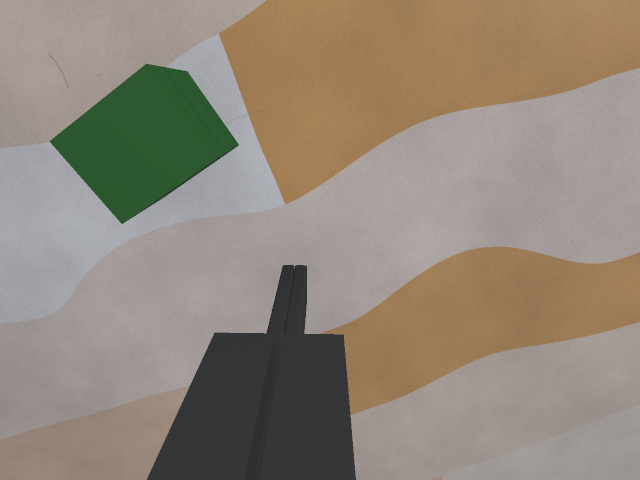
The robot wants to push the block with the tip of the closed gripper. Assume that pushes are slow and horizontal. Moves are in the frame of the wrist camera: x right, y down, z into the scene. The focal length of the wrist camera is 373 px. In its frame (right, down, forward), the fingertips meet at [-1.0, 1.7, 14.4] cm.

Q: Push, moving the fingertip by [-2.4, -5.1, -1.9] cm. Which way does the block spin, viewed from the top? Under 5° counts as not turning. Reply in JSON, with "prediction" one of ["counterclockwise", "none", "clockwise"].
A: {"prediction": "counterclockwise"}

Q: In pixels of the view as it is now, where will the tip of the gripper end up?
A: [219, 137]

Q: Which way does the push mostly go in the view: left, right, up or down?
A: up

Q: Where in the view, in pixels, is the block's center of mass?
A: [156, 143]
